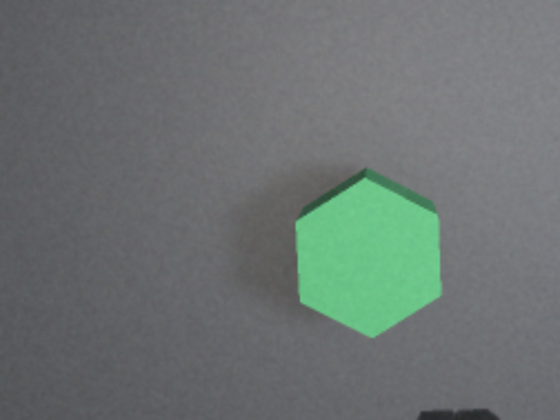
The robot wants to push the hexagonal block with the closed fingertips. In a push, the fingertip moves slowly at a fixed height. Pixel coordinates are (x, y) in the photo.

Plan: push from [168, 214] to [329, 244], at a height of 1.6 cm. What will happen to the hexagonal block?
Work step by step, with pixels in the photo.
In the photo, it goes mostly right.
The center of mass is at [369, 249].
The push's line passes through the center of mass.
Pushing right, through the center of mass, slides it with almost no turn.
Answer: It slides along with almost no turn.
